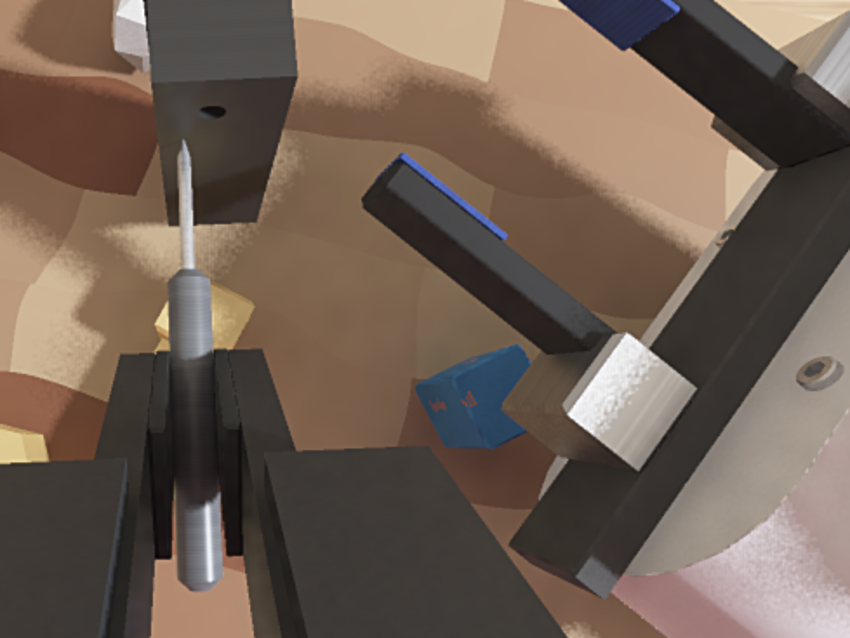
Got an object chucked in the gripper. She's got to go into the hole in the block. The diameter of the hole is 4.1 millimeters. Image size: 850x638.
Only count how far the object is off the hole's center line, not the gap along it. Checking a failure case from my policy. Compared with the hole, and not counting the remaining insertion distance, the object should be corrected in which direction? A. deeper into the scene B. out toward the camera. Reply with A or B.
B

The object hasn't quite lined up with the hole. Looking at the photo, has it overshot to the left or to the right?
It has overshot to the left.

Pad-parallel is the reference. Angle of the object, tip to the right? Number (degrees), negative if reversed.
0.0

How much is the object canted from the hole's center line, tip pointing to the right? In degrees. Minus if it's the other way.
1.0
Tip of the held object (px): (183, 140)
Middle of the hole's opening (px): (211, 112)
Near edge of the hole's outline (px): (211, 105)
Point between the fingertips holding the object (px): (193, 403)
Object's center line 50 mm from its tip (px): (195, 470)
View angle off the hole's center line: 63.3°
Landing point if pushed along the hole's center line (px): (183, 139)
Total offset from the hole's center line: 9 mm
